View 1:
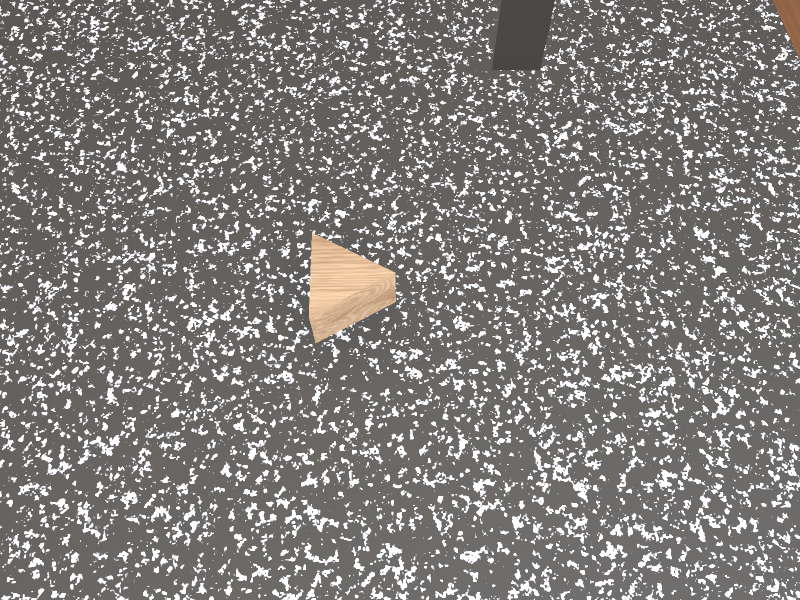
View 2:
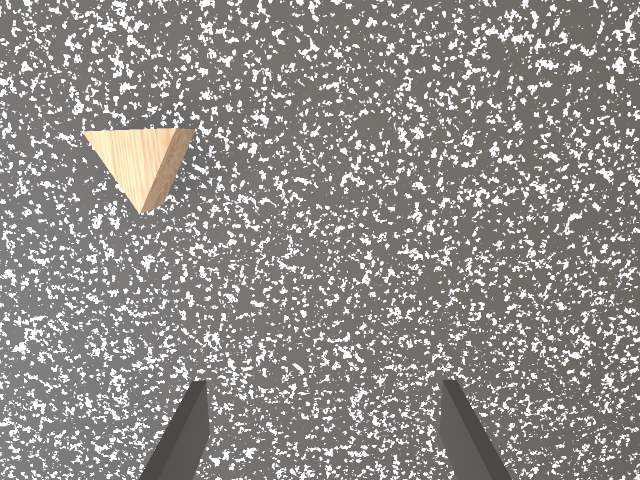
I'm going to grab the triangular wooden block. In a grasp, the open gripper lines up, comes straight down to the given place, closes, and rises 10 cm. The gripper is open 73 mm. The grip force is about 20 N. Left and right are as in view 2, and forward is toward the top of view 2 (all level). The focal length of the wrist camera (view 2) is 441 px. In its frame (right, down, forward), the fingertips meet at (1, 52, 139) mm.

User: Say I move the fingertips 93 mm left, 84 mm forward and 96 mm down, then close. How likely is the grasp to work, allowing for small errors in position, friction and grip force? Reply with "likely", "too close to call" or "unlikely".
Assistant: likely

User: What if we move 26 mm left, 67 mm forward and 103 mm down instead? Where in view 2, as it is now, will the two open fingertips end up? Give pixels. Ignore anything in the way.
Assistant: (201, 171) and (343, 170)

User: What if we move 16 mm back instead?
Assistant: (211, 449) and (437, 448)

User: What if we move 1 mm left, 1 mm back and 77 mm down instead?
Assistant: (247, 315) and (397, 315)

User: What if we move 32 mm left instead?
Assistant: (109, 405) and (339, 405)
